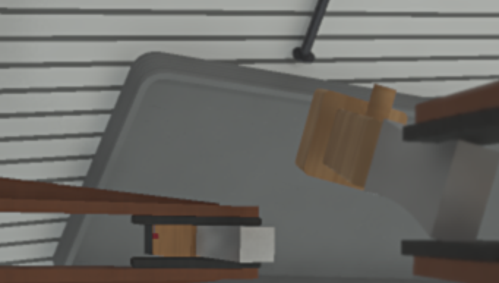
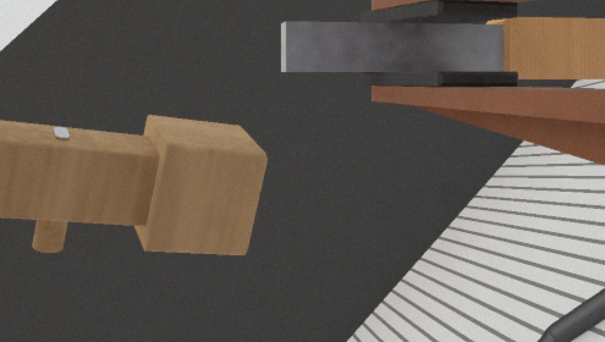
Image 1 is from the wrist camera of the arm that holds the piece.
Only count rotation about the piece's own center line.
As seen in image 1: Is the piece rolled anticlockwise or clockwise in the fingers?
Clockwise
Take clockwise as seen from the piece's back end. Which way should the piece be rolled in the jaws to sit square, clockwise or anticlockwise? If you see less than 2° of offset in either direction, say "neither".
Anticlockwise
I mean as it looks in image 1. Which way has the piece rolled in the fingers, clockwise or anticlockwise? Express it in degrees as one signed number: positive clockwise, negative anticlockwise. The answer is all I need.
+14
